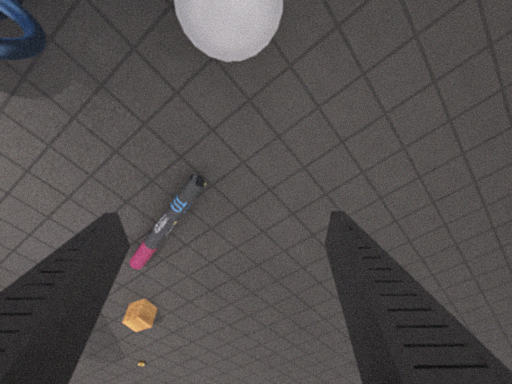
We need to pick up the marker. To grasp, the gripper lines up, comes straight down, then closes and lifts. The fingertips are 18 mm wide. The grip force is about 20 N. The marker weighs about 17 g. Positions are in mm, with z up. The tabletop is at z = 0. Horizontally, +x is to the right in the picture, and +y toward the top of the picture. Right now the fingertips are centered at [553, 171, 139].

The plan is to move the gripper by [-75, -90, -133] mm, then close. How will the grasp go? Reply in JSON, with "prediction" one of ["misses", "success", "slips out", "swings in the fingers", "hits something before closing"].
{"prediction": "success"}
